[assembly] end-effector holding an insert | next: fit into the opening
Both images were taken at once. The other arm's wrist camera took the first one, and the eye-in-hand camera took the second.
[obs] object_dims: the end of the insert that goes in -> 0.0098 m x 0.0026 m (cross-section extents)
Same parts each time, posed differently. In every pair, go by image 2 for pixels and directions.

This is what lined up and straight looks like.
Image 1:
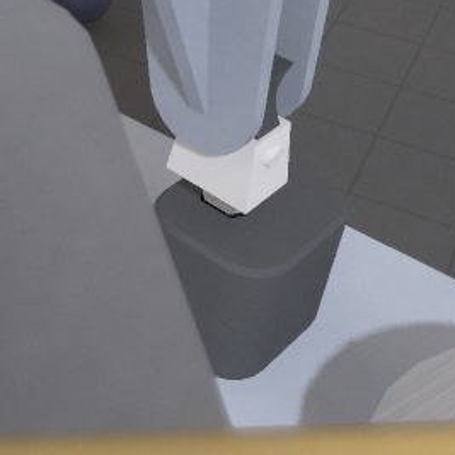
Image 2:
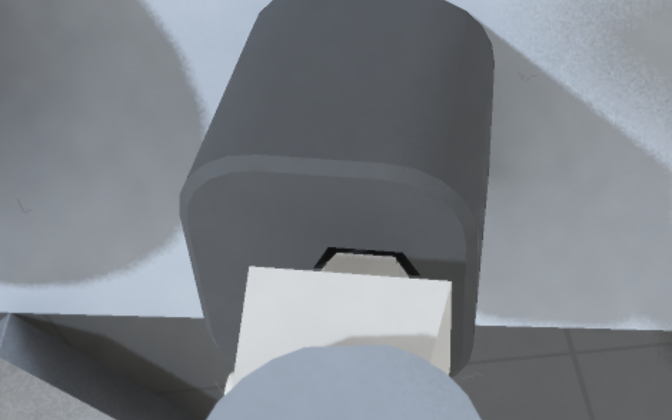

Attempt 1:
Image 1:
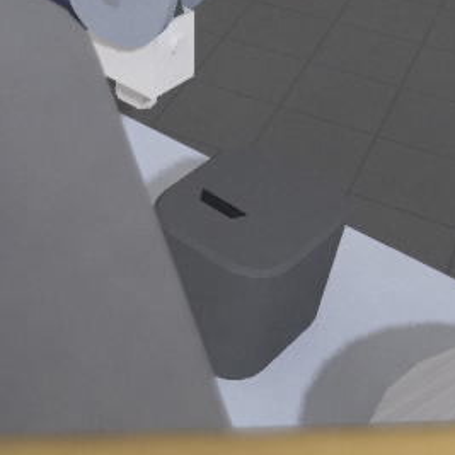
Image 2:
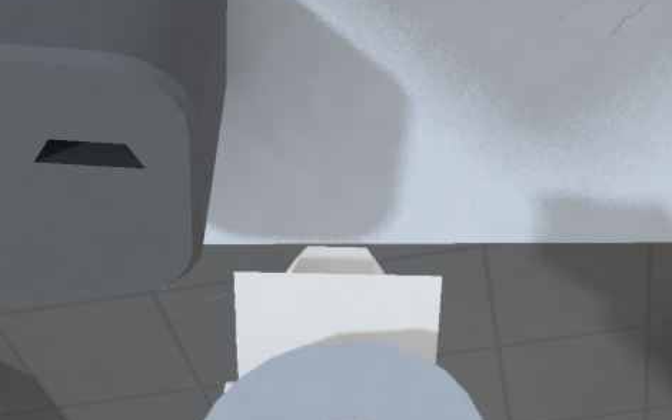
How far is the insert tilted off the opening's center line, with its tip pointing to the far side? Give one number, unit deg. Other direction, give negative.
-3
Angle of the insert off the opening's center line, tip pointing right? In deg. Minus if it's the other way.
-1
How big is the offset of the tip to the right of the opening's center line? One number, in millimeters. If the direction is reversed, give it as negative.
25
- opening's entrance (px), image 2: [88, 153]
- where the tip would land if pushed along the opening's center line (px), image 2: [337, 179]
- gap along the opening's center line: 11 mm

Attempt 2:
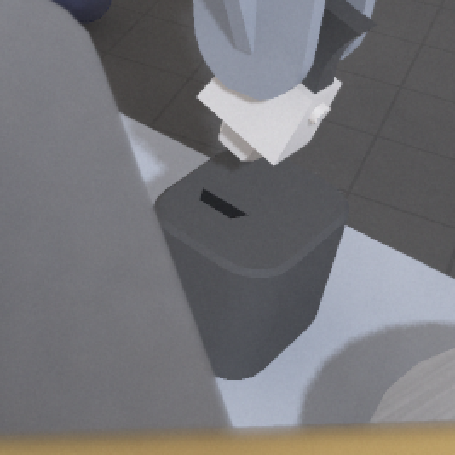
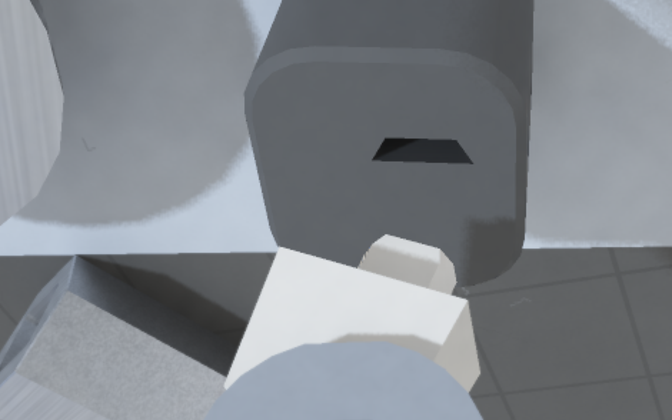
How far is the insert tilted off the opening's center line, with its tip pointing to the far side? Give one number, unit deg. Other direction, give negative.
-13
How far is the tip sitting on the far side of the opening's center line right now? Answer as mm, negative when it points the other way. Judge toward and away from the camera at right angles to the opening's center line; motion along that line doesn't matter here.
2
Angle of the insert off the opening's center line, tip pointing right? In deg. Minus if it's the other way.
15
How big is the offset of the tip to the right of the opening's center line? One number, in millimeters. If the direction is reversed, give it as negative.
1
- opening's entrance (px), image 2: [421, 150]
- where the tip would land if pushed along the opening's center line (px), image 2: [427, 163]
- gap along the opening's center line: 12 mm

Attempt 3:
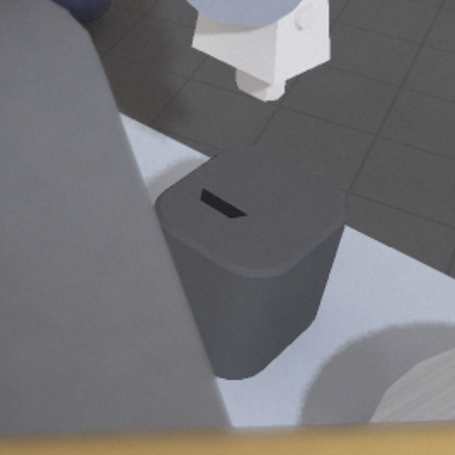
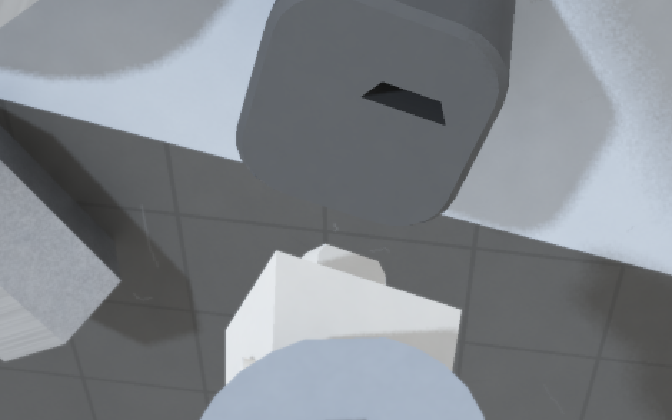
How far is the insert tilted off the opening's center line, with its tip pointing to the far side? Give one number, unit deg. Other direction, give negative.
-2
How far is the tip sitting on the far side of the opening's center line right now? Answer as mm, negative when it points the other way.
-1
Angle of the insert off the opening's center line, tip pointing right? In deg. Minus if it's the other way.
-6
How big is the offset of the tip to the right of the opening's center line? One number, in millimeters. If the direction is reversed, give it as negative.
-3
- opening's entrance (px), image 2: [407, 101]
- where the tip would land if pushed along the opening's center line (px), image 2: [386, 93]
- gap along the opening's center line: 27 mm
